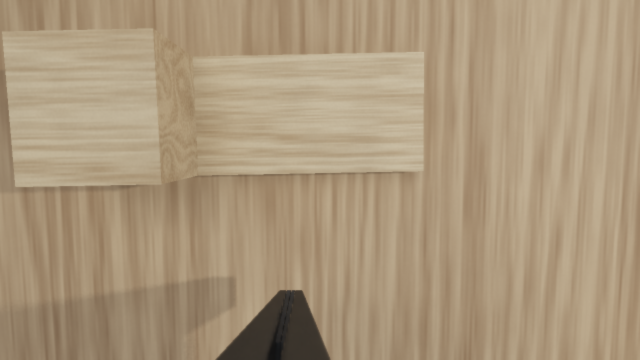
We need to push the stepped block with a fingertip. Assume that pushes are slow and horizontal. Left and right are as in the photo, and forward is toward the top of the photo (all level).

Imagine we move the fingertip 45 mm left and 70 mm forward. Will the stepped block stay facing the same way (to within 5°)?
Yes.

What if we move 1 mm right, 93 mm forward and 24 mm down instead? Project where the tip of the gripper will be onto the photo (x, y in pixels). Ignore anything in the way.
(298, 47)
